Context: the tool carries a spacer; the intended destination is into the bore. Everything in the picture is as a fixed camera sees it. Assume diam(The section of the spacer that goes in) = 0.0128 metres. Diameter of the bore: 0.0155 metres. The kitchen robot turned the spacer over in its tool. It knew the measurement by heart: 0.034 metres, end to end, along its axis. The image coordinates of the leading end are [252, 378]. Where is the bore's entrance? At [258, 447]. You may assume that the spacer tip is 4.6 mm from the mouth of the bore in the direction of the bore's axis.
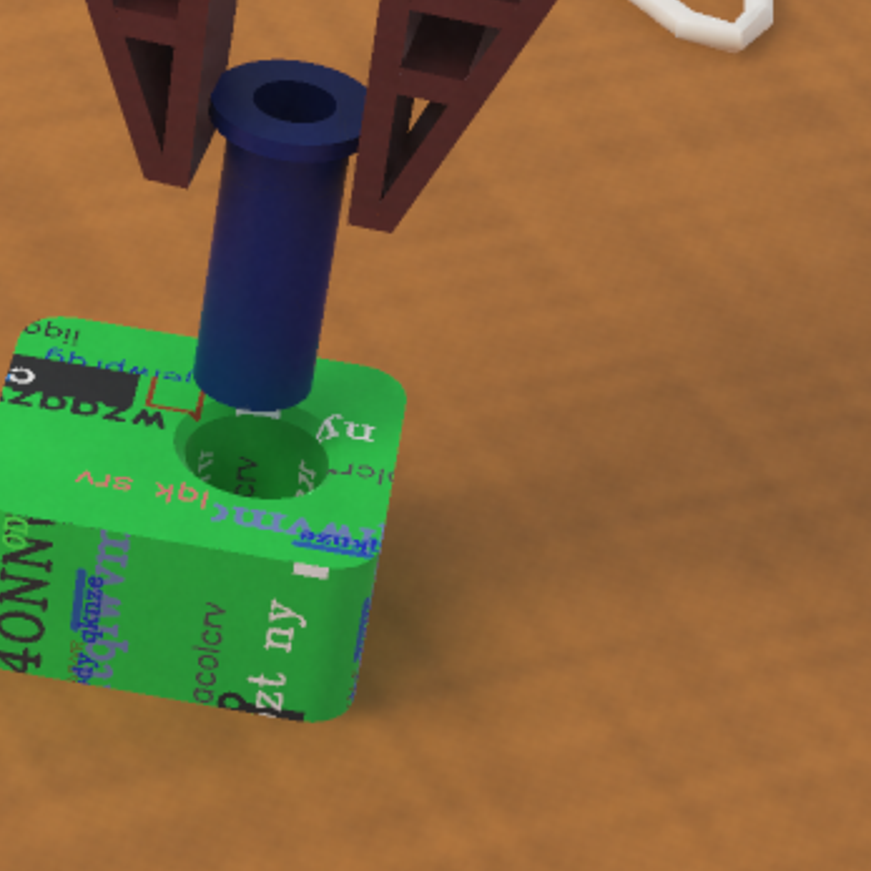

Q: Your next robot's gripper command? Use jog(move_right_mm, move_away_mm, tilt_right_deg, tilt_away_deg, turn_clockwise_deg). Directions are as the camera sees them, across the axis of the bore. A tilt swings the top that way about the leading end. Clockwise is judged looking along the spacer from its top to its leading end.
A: jog(1.7, -6.0, 0, -2, 0)
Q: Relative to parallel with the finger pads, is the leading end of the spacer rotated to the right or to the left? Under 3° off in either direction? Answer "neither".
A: neither
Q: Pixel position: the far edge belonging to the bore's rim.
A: [264, 405]
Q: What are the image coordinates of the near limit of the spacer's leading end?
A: [247, 410]
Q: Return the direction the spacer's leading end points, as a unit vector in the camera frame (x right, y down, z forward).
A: [-0.07, 0.79, 0.61]
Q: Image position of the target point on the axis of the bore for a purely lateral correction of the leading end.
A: [263, 412]
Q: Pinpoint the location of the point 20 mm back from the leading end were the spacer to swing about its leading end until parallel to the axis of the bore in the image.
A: [275, 221]
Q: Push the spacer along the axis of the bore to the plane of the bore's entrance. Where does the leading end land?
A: [247, 413]
